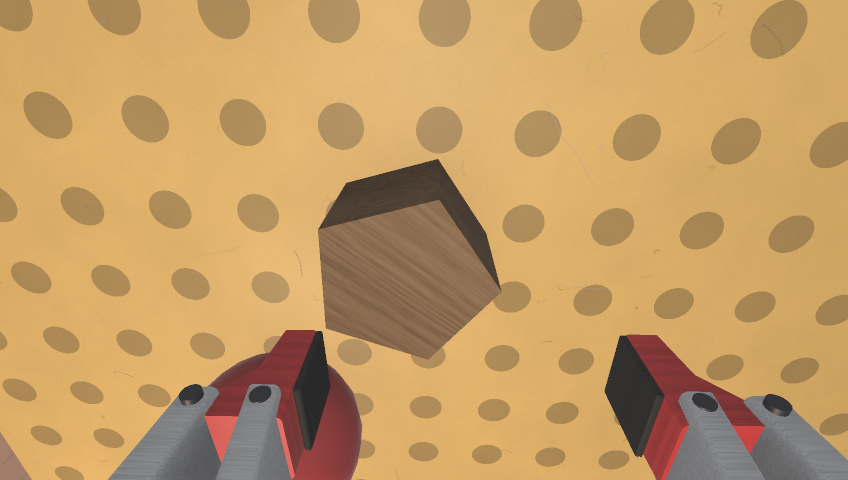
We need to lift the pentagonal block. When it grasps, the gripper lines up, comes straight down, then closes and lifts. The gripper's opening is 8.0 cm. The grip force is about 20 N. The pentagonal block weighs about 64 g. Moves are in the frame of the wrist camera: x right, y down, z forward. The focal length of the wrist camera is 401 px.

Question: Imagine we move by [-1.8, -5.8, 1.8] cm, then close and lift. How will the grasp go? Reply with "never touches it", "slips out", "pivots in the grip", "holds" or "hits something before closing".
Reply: slips out

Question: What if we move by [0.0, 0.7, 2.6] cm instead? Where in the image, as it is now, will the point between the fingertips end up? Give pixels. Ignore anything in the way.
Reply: [459, 360]

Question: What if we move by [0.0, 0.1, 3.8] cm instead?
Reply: [456, 333]

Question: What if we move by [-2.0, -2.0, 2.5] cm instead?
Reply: [400, 280]

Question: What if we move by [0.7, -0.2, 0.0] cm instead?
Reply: [490, 355]

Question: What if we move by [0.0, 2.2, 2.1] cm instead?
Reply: [461, 409]

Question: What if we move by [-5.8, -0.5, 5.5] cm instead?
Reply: [316, 310]

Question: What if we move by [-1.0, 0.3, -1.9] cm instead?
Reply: [434, 396]
